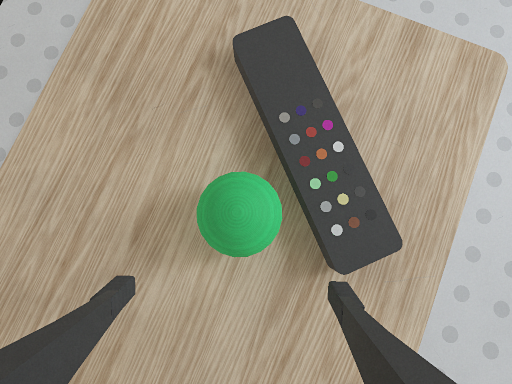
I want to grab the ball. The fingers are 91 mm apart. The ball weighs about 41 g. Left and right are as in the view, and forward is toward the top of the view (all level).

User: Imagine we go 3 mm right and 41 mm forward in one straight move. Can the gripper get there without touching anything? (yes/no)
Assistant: yes
